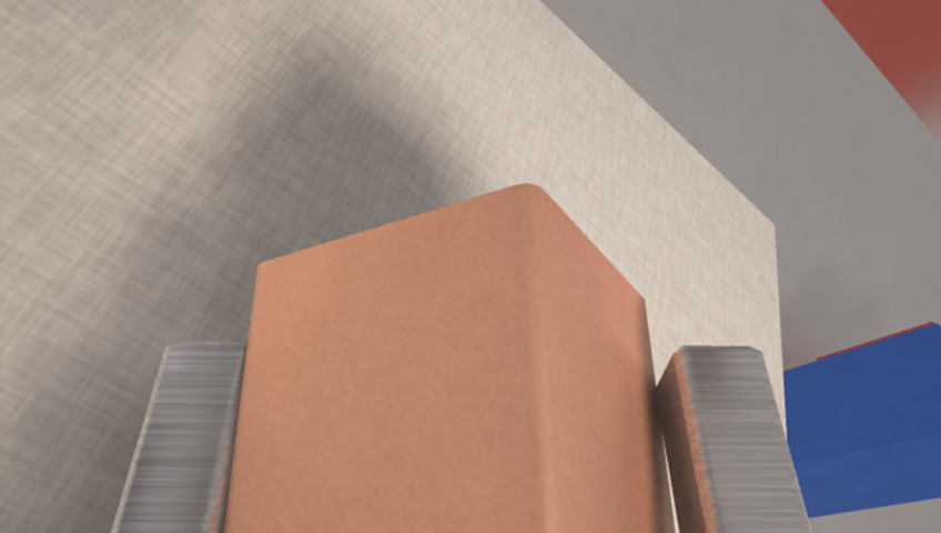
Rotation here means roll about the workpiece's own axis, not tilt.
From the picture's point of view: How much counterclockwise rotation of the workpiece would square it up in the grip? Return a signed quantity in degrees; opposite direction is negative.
-30.2
